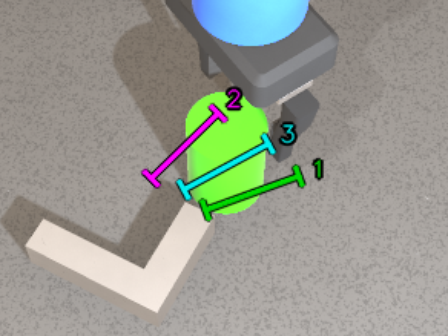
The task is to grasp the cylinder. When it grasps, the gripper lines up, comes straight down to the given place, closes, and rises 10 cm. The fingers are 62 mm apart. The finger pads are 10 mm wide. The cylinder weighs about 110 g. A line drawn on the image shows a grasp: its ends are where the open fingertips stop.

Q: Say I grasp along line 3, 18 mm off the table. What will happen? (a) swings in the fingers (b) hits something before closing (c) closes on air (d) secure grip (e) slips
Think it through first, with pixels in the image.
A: Open fingertips: (183, 189) and (268, 143)
Way in: clear.
The fingers overlap it by 48 mm from their tips.
Width at the pads: 47 mm
Once gripped, the pads press on it head-on.
Weight: about 110 g
Center of mass: (226, 154), 0 mm horizontally from the middle of where it's gripped
The pads can hold that.
Answer: d
